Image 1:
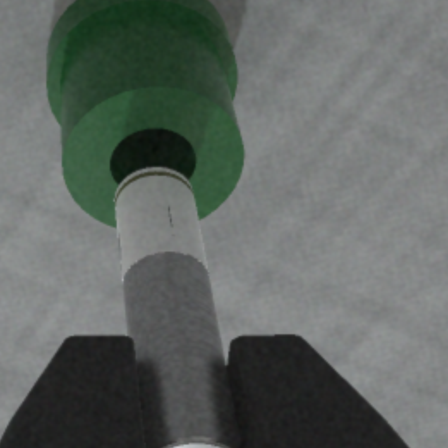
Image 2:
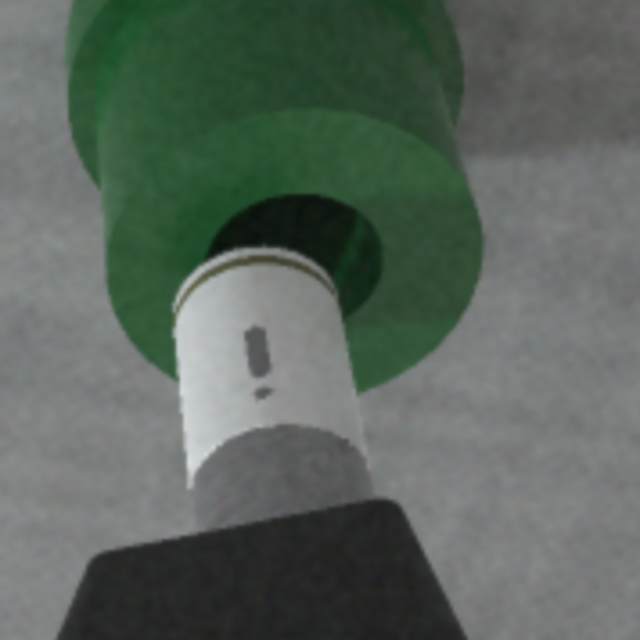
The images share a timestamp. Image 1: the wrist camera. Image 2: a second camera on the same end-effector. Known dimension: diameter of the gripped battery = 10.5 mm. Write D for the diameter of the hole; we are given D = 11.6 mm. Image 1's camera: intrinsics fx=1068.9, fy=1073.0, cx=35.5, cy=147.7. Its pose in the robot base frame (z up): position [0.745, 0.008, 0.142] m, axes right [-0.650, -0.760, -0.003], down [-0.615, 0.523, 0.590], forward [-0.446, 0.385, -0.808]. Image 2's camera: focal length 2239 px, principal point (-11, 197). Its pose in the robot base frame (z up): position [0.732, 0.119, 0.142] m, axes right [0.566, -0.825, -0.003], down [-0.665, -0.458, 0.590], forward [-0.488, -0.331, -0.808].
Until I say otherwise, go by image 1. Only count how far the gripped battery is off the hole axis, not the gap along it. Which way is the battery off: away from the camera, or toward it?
away
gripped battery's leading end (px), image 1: (153, 196)
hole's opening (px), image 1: (152, 163)
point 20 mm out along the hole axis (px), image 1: (167, 264)
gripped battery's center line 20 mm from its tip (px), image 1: (168, 303)
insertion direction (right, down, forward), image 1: [0.00, -0.59, 0.81]
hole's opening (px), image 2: (293, 265)
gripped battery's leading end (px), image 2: (255, 308)
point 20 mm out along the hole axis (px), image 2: (330, 478)
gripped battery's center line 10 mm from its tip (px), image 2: (270, 413)
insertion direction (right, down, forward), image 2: [0.00, -0.59, 0.81]
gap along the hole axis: 3.5 mm
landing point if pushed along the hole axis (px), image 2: (250, 274)
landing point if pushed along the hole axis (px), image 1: (151, 180)
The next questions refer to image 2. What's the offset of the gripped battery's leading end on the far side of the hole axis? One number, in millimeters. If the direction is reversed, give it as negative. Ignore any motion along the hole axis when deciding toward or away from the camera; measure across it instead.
0.2
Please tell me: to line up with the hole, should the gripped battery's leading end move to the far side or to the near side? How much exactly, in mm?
0.2 mm to the near side
